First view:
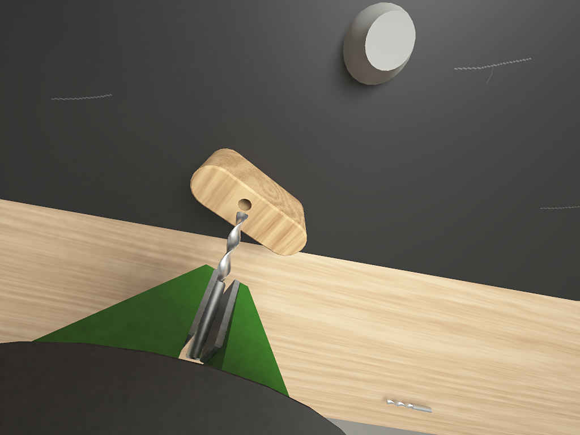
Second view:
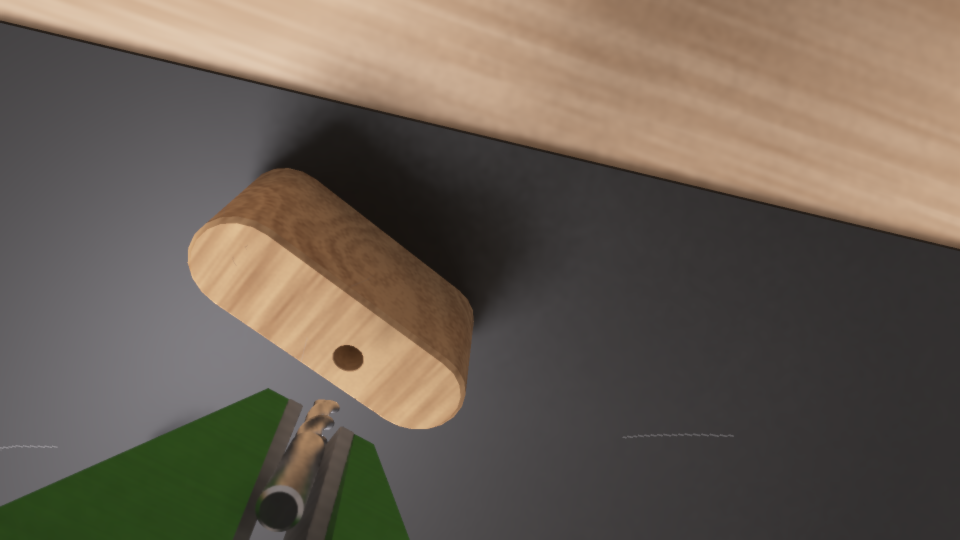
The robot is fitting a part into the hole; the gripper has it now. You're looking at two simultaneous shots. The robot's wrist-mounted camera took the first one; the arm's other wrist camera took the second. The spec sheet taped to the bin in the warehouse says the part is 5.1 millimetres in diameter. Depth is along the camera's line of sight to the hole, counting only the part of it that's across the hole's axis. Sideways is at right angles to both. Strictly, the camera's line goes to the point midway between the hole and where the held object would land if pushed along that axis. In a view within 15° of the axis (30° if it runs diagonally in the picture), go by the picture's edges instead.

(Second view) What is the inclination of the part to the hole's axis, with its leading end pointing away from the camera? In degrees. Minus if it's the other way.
+29
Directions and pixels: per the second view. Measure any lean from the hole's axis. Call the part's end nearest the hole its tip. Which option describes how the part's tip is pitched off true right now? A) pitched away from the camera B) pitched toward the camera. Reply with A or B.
A
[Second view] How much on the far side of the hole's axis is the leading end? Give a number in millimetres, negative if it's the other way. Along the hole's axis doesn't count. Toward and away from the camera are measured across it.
+3
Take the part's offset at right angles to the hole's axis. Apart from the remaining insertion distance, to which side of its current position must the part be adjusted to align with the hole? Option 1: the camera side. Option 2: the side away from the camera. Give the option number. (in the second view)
1
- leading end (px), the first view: (242,214)
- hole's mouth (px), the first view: (244,205)
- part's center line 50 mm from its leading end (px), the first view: (199,338)
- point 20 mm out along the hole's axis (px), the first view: (237,226)
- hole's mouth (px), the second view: (348,358)
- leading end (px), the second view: (326,406)
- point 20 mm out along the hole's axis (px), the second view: (322,420)
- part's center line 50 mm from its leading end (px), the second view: (287,492)
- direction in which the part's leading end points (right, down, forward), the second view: [-0.14, 0.01, 0.99]
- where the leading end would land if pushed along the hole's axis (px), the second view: (343,366)
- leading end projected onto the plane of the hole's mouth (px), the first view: (247,201)
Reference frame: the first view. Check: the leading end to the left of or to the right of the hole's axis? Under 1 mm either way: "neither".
neither
